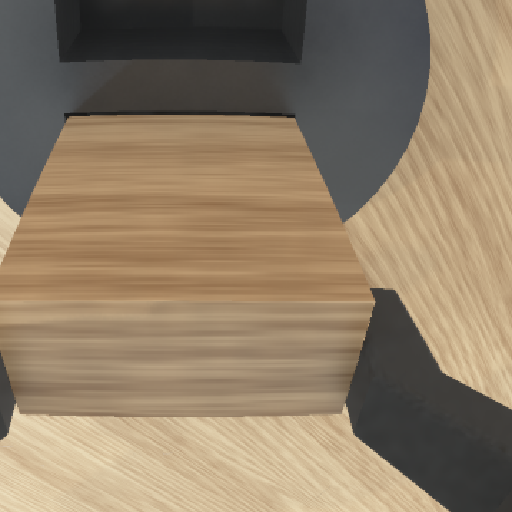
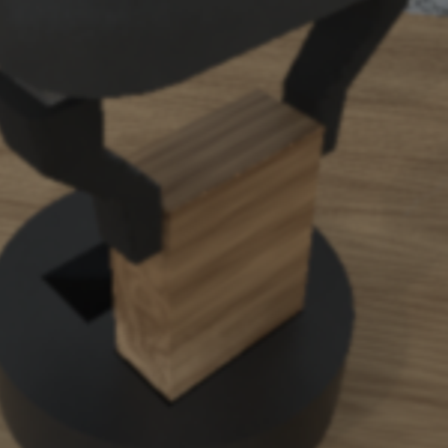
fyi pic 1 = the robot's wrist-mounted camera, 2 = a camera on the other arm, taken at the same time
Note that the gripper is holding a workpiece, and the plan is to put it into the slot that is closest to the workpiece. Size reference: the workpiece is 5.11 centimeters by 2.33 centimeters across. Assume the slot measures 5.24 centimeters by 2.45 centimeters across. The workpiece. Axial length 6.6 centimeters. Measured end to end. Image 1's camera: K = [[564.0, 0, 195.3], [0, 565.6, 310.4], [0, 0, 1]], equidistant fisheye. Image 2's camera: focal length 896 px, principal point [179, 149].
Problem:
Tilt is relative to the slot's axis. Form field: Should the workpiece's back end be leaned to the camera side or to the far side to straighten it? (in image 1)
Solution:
The back end should be leaned 2° to the far side.
